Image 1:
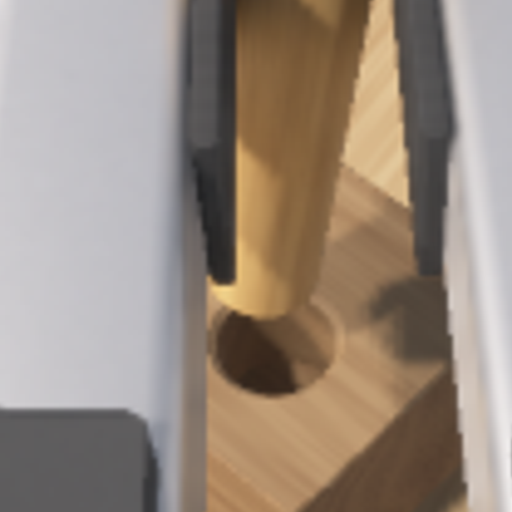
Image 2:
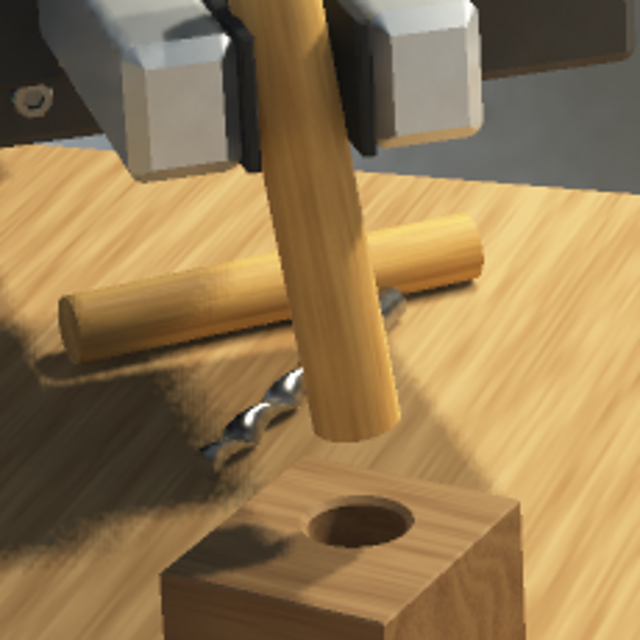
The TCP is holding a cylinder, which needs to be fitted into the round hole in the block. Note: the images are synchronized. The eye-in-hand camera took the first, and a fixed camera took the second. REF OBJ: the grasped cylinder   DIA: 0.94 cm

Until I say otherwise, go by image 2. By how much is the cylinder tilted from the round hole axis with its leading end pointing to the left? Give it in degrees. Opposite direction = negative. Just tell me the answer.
-7
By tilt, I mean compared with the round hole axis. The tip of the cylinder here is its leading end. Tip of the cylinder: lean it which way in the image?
Left
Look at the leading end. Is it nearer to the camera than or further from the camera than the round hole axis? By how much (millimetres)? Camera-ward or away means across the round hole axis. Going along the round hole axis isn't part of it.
0 mm
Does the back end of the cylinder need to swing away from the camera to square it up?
Yes
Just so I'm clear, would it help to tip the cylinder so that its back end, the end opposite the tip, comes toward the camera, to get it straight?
No
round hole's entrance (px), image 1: (275, 339)
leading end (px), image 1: (262, 270)
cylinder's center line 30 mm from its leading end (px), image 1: (296, 40)
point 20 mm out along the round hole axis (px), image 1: (264, 218)
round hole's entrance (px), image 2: (356, 521)
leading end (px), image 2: (356, 421)
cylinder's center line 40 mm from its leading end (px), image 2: (290, 78)
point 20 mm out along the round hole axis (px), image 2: (347, 350)
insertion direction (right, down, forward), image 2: [0.07, 0.95, 0.30]
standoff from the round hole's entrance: 12 mm
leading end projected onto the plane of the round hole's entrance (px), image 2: (361, 521)
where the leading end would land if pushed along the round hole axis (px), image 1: (269, 338)
